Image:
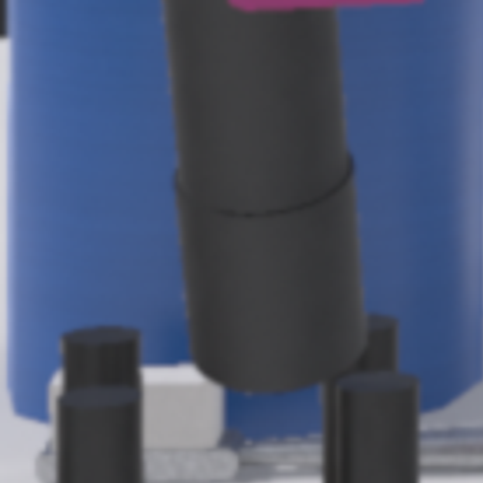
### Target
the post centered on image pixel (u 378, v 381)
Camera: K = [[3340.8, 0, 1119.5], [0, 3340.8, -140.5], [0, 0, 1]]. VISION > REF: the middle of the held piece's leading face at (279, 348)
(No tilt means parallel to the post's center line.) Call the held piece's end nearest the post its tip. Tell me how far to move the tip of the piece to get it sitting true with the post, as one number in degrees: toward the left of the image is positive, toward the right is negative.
3.3°

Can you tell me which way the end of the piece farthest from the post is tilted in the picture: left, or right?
Left

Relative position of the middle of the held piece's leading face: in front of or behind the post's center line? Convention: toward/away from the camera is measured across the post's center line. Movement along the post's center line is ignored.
in front

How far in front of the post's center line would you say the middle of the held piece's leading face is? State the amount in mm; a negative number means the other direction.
4.9

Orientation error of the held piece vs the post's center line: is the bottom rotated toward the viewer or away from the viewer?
away
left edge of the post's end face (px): (335, 383)
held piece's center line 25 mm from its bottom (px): (256, 76)
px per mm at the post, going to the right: 12.3
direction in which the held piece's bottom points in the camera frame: [-0.03, 0.91, 0.42]
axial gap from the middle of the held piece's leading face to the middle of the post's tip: 4.3 mm
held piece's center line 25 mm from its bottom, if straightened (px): (276, 42)
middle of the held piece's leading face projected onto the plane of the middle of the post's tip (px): (279, 400)
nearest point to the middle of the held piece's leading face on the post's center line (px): (377, 330)
